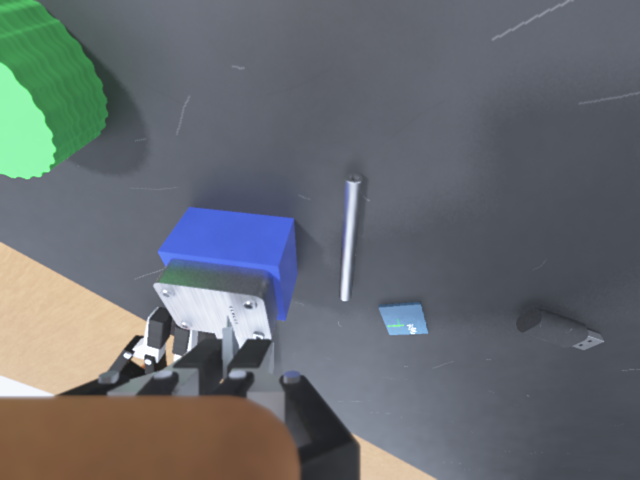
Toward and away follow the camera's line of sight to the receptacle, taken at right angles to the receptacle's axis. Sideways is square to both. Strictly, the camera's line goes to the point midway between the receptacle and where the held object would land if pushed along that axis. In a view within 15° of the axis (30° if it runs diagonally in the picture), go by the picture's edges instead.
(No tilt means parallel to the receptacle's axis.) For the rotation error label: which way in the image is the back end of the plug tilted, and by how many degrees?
Right, 21°
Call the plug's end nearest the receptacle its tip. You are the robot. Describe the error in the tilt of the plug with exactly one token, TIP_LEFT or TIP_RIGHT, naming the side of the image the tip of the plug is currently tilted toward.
TIP_LEFT
